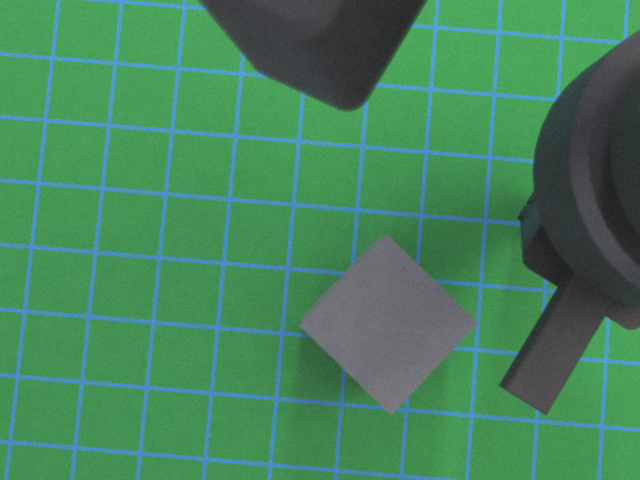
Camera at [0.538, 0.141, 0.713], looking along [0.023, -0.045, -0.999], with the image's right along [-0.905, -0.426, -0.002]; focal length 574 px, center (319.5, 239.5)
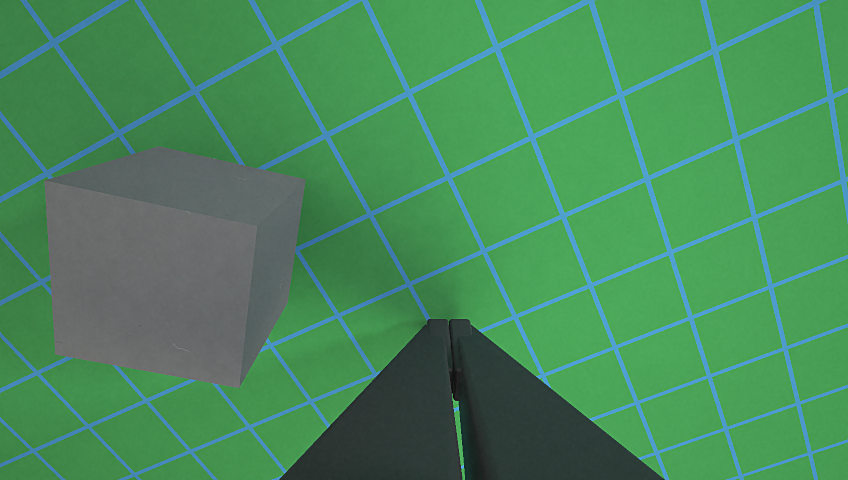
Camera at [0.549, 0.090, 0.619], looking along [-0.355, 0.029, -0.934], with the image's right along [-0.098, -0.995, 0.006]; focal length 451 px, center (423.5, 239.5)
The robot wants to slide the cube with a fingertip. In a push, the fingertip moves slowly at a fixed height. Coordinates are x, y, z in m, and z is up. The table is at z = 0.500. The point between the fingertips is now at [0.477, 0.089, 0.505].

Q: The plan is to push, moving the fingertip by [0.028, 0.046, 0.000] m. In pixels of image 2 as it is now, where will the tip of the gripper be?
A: [270, 258]

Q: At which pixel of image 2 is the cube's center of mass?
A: [195, 256]

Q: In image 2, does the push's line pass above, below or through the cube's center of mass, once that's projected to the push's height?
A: Through it

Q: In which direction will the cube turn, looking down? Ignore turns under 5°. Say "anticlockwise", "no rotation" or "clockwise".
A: no rotation

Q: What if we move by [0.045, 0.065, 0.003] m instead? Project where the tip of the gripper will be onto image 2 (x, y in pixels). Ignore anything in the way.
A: [181, 210]

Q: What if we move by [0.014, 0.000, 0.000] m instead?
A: [444, 290]
